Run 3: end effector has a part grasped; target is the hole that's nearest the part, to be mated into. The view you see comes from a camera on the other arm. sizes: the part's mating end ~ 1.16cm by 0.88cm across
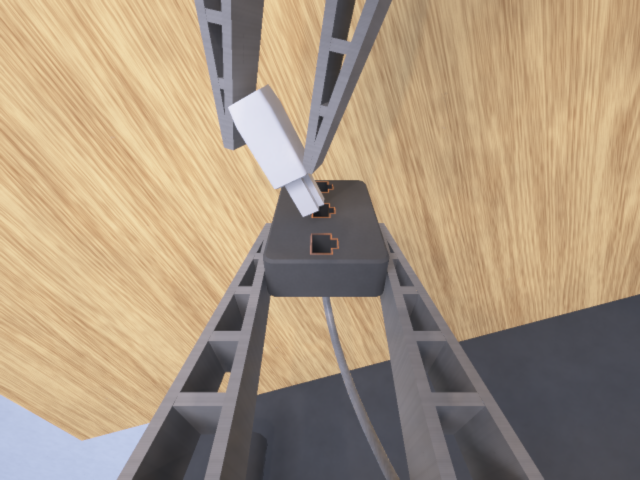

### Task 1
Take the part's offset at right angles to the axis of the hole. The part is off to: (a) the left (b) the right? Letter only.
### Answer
a

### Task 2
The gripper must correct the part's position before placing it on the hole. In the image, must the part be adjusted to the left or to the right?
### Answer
To the right

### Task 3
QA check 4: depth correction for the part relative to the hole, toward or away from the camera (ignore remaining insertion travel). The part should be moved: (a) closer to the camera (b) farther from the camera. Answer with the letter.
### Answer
b

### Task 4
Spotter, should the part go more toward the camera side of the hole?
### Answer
No

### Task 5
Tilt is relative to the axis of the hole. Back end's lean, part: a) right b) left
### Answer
b

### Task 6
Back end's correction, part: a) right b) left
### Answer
a

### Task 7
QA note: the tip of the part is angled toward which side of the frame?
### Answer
Right

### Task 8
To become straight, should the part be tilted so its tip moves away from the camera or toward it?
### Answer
It should be tilted so its tip moves away from the camera.

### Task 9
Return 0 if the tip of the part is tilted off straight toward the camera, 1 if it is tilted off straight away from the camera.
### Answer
0
